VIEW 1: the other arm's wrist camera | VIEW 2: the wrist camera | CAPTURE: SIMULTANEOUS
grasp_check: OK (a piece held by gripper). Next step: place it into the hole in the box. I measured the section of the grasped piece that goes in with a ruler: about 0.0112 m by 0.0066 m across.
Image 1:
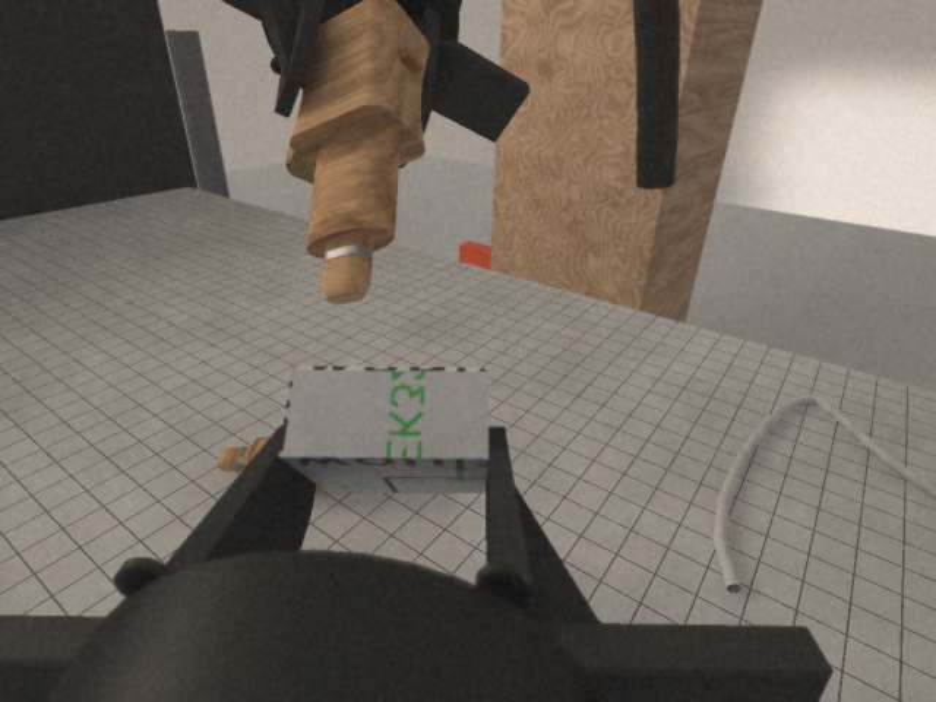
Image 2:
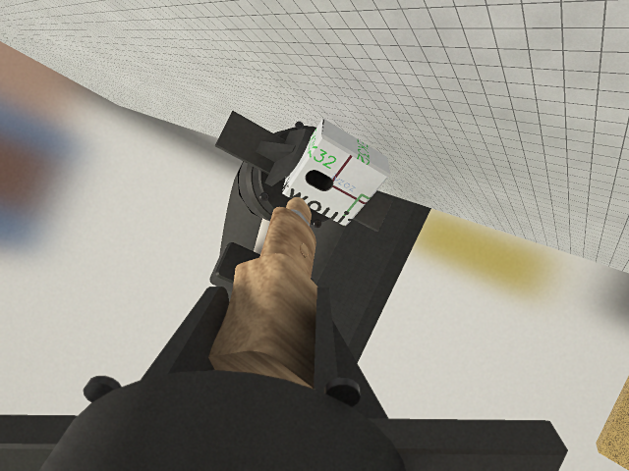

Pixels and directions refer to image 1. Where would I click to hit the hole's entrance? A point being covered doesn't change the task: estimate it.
(366, 393)
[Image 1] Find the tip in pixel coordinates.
(344, 298)
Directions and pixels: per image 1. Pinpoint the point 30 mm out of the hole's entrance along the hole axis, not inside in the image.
(378, 263)
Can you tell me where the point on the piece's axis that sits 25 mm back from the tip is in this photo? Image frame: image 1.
(353, 192)
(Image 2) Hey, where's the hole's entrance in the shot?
(319, 180)
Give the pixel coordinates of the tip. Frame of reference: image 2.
(300, 205)
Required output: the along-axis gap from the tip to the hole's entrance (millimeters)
20.2
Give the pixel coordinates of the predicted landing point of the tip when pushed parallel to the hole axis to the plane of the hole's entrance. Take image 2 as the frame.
(304, 177)
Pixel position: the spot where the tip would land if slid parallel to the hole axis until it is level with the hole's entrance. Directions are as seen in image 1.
(333, 390)
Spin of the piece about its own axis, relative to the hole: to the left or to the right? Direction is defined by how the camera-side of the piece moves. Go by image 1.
Left
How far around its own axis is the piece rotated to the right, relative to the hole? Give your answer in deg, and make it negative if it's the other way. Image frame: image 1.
-29.3
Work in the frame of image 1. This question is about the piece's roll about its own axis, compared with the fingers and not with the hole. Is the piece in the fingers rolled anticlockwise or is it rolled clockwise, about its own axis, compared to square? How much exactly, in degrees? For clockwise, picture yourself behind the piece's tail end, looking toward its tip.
29.4° anticlockwise
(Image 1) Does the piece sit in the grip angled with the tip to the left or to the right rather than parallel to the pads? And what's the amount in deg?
6.1° right
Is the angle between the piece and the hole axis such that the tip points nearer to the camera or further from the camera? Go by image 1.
Further
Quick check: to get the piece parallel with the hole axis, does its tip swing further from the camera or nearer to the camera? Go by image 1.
Nearer
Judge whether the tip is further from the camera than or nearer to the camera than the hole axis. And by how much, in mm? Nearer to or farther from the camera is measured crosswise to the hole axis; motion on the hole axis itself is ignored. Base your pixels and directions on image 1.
0.4 mm nearer
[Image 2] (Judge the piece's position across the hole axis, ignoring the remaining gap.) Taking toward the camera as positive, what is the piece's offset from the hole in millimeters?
0.9 mm
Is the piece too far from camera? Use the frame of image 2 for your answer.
No
